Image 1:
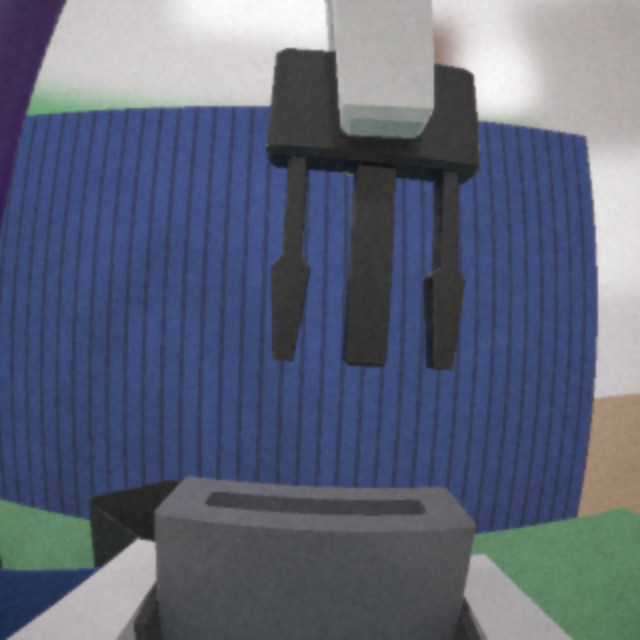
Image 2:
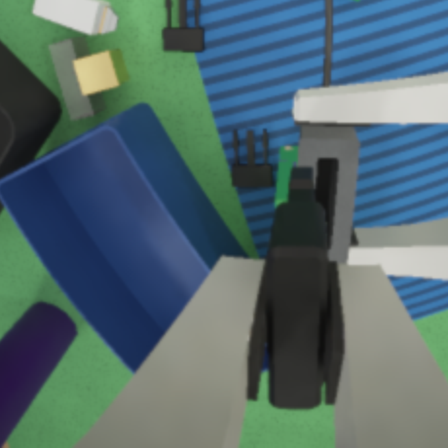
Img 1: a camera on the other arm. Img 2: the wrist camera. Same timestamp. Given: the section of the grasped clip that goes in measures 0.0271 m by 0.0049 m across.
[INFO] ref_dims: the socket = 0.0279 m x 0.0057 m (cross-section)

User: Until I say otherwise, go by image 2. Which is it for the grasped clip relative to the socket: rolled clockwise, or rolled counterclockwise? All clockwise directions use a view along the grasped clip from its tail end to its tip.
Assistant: Counterclockwise
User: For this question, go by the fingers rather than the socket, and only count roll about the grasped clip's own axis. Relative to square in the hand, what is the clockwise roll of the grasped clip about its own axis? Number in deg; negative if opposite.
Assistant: -3
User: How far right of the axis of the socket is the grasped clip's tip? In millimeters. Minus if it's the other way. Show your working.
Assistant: Tip at (301, 216), socket at (324, 206)
Gap along the axis ≈ 18.2 mm
Pushed straight in, it lands at (303, 186)
Its miss has a component of 21.1 px left
Scale that way ≈ 3.85 px/mm
Offset = 21.1 / 3.85 = 5.5 mm
Final answer: -5.5
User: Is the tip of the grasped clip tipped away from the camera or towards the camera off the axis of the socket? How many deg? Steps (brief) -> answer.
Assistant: Tip at (301, 216)
30 mm back along its center line: (298, 287)
If it were straight, that would be at (297, 293)
The difference has a component of 5.4 px towards the camera
At about 4.67 px/mm, that's 5.4 / 4.67 = 1.2 mm
Its tail end leans asin(1.2 / 30) = 2° that way, so its tip points away from the camera
Final answer: Away, 2°
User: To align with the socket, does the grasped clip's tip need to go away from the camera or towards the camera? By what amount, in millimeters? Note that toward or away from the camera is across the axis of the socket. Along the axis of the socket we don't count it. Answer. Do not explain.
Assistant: Away, 5.9 mm
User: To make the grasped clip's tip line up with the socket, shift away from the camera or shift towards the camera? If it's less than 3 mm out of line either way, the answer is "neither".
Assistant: Away
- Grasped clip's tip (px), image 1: (362, 365)
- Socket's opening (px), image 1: (316, 506)
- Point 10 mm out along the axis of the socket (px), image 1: (320, 432)
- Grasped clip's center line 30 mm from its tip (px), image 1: (374, 153)
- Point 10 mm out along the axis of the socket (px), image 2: (325, 222)
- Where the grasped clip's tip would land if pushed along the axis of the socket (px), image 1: (355, 492)
